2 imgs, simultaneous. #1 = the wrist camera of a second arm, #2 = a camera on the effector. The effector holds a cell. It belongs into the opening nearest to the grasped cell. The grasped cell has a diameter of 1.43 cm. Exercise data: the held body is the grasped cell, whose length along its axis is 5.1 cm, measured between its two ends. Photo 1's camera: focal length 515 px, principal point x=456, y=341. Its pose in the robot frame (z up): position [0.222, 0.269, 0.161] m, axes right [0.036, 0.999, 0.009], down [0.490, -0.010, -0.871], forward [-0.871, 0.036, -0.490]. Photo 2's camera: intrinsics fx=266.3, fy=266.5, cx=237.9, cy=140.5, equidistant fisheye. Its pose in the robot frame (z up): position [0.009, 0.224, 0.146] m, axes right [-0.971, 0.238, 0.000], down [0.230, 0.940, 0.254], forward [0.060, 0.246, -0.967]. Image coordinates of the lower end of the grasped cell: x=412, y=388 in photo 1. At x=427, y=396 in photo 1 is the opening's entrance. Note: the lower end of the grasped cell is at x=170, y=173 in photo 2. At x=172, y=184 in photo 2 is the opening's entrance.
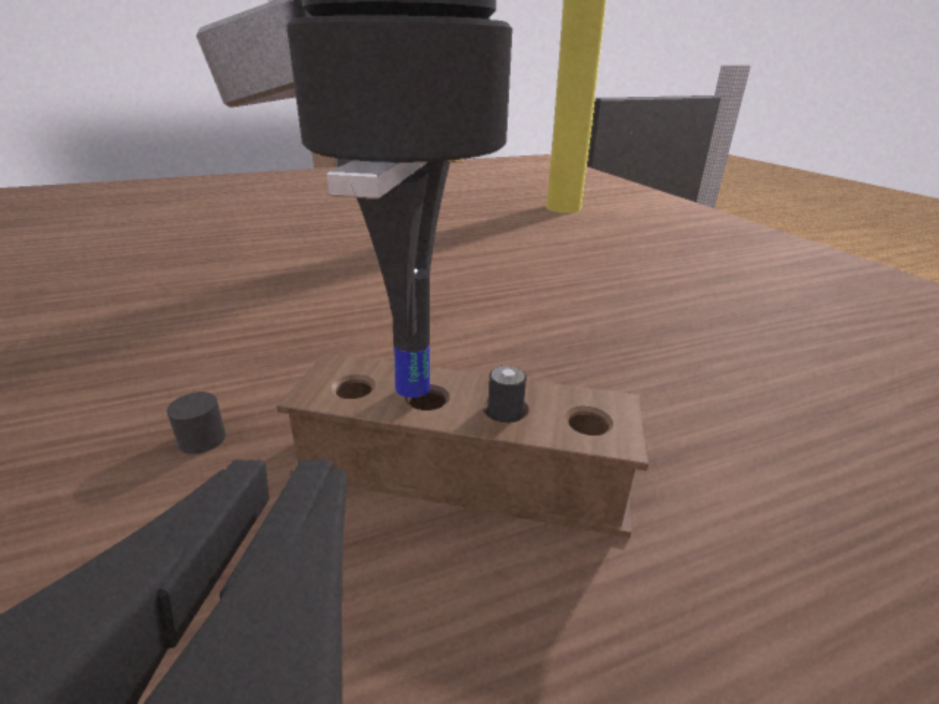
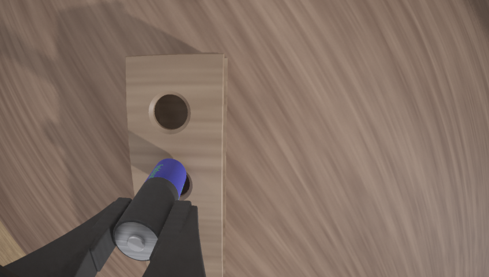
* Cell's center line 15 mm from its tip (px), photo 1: x=411, y=356
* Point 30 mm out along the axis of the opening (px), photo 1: x=425, y=332
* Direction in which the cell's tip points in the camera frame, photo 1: [-0.02, 0.89, 0.45]
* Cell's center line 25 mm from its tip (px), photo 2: x=156, y=200
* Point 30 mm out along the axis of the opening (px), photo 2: x=153, y=218
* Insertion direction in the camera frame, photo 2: [0.00, -0.25, 0.97]
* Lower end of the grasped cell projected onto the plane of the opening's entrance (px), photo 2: x=171, y=171
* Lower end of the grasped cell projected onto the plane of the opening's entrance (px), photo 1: x=412, y=394

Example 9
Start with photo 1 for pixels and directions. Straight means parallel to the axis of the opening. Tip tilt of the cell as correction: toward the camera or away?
As correction, the tip should be tilted 2° away from the camera.

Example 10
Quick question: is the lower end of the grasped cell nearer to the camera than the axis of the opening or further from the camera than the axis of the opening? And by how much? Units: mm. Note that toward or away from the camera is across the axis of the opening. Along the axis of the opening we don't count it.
2 mm further
